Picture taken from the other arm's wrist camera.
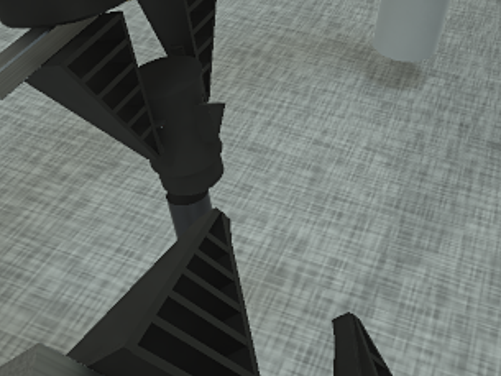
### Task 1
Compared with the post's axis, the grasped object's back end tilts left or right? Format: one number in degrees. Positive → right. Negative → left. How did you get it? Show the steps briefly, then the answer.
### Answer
Leading end at [192, 175]
30 mm back along its center line: [170, 101]
If it were straight, that would be at [174, 96]
The difference has a component of 5.6 px left
At about 3.14 px/mm, that's 5.6 / 3.14 = 1.8 mm
Its back end leans asin(1.8 / 30) = 3° that way, so its leading end points right
Answer: -3
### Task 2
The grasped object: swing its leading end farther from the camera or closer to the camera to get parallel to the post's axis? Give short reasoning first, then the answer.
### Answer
Leading end at [192, 175]
30 mm back along its center line: [170, 101]
If it were straight, that would be at [174, 96]
The difference has a component of 3.0 px closer to the camera
At about 1.36 px/mm, that's 3.0 / 1.36 = 2.2 mm
Its back end leans asin(2.2 / 30) = 4° that way, so its leading end points farther from the camera
Answer: Closer
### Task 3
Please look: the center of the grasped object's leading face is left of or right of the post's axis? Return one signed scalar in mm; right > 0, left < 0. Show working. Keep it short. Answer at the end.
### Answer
Leading end at [192, 175], post at [187, 192]
Gap along the axis ≈ 8.2 mm
Pushed straight on, it lands at [197, 194]
Its miss has a component of 9.4 px right
Scale that way ≈ 2.81 px/mm
Offset = 9.4 / 2.81 = 3.3 mm
Answer: 3.3
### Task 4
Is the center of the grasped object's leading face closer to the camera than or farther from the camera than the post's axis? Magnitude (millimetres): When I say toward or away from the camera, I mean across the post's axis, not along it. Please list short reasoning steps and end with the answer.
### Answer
Leading end at [192, 175], post at [187, 192]
Gap along the axis ≈ 8.2 mm
Pushed straight on, it lands at [197, 194]
Its miss has a component of 4.2 px closer to the camera
Scale that way ≈ 1.53 px/mm
Offset = 4.2 / 1.53 = 2.7 mm
Answer: Closer, 2.7 mm
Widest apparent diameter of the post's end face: 43 px
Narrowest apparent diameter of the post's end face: 23 px
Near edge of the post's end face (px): [189, 204]
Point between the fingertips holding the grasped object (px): [179, 128]
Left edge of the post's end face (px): [166, 197]
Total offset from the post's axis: 4.3 mm
